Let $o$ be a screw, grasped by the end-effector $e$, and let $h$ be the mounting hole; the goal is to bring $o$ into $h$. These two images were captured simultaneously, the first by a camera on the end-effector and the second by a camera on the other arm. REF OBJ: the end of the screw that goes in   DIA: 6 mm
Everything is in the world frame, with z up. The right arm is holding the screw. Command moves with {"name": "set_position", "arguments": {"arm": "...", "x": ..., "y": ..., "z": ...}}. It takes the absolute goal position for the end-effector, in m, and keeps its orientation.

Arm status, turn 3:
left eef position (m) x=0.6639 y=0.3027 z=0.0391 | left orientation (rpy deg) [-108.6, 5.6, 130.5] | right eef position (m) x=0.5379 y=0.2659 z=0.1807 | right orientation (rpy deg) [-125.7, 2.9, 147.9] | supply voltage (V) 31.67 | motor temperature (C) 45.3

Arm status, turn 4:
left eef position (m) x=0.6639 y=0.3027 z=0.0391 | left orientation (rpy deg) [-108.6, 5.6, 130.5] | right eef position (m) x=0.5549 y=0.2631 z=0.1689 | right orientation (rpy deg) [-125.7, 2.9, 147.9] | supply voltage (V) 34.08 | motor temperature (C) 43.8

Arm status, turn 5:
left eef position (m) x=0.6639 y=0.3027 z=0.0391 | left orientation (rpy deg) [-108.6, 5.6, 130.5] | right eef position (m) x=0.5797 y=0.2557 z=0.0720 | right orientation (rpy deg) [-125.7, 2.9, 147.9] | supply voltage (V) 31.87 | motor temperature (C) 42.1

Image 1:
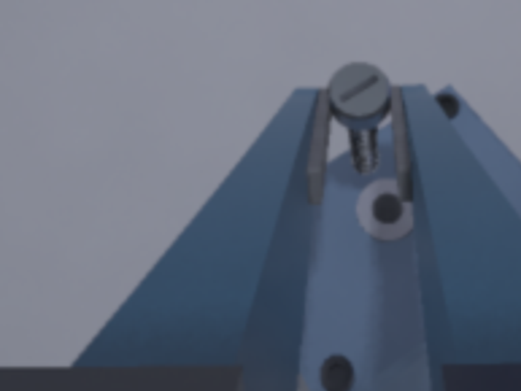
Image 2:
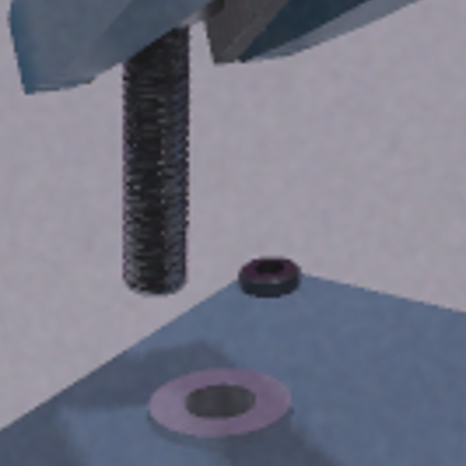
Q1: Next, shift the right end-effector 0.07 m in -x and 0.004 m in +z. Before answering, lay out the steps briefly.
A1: Now at x=0.5797 y=0.2557 z=0.0720
Move by x=-0.0700 y=0.0000 z=0.0040
x: 0.5797 - 0.0700 = 0.5097
y: 0.2557 + 0.0000 = 0.2557
z: 0.0720 + 0.0040 = 0.0760
Answer: {"name": "set_position", "arguments": {"arm": "right", "x": 0.5097, "y": 0.2557, "z": 0.0760}}
